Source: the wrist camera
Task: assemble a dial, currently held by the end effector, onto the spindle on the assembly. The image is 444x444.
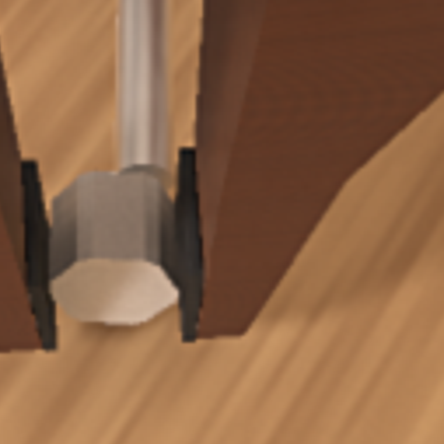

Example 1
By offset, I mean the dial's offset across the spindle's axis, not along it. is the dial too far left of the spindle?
yes
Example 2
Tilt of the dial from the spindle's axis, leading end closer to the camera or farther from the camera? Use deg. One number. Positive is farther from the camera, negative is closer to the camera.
0
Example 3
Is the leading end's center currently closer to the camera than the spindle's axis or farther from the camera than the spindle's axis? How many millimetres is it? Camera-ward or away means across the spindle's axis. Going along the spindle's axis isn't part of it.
Closer, 0.5 mm
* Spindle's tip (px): (143, 182)
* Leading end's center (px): (114, 206)
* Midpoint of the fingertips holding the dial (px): (116, 292)
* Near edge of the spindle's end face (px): (143, 163)
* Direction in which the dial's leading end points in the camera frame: [0.03, -0.92, 0.39]
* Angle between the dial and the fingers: 80 degrees
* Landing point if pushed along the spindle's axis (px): (114, 180)
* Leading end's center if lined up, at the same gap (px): (143, 208)
